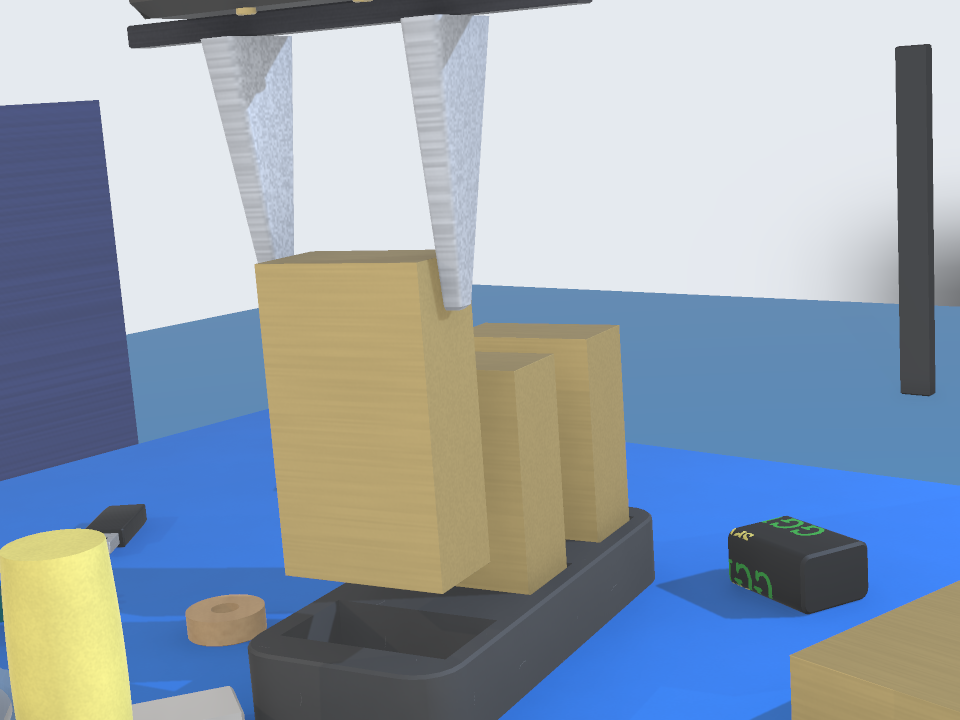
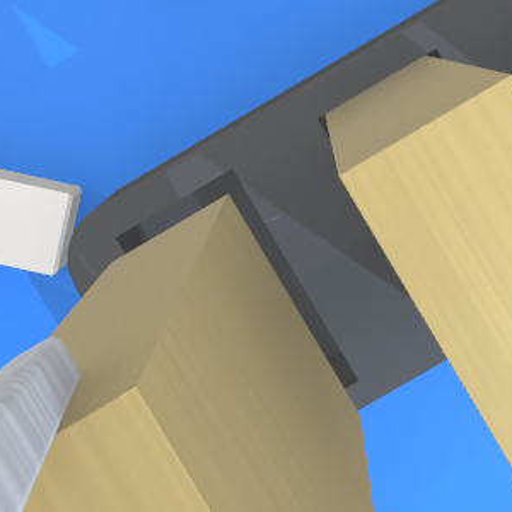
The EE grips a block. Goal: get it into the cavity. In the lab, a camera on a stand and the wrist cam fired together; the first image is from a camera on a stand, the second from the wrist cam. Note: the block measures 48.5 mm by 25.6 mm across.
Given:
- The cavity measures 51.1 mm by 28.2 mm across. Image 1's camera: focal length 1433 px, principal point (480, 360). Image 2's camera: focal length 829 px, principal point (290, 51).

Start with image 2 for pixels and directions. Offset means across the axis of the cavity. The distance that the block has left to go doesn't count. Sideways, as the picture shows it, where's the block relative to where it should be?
Too far right
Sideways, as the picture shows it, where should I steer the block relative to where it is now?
Further left
